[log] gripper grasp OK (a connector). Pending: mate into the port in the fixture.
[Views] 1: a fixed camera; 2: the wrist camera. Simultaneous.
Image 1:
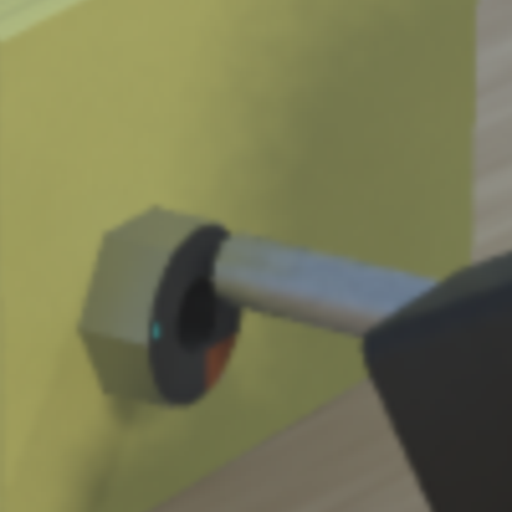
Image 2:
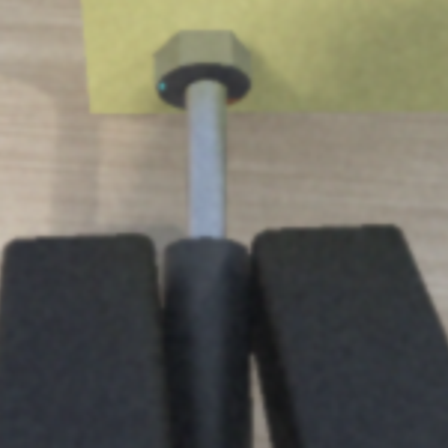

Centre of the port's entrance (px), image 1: (196, 315)
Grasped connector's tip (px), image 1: (224, 266)
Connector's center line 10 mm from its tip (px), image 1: (384, 305)
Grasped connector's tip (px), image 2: (206, 86)
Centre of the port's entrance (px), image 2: (203, 87)
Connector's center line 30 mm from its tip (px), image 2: (206, 380)
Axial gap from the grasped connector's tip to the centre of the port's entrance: 1.7 mm
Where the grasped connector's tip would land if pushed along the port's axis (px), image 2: (205, 71)
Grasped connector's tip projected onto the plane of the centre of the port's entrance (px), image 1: (196, 259)
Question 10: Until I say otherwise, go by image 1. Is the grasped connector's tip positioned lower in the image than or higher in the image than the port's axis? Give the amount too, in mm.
Higher, 2.9 mm
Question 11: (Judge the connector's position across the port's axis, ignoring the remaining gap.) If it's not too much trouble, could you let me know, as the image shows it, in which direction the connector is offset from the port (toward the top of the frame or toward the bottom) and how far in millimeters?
Toward the top of the frame, 2.9 mm
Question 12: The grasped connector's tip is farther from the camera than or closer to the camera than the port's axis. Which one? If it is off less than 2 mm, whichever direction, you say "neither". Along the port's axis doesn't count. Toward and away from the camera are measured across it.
neither
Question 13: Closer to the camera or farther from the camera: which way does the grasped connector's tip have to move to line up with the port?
Farther
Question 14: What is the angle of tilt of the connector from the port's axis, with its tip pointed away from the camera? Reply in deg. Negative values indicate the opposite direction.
2
